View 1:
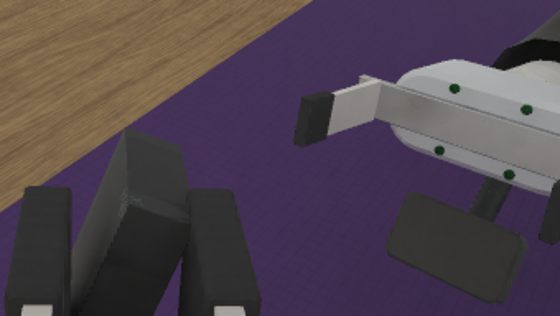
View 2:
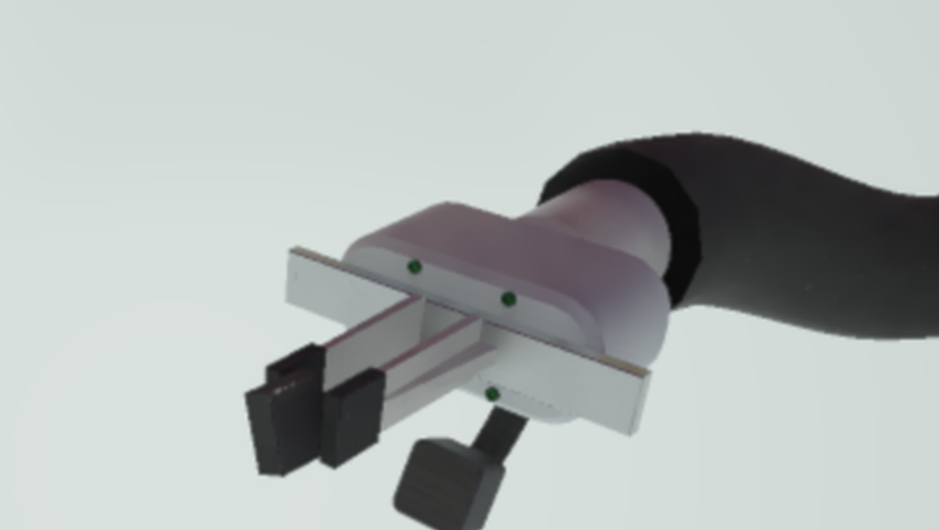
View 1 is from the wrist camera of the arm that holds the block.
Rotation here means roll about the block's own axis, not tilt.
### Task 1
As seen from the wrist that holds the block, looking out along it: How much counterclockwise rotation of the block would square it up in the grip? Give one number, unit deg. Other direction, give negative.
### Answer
20
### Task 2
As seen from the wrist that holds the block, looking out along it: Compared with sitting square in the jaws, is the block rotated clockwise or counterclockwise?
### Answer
Clockwise
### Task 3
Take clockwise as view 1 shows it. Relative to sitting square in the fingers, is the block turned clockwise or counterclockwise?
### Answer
Clockwise
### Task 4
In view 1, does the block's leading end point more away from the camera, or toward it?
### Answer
Away
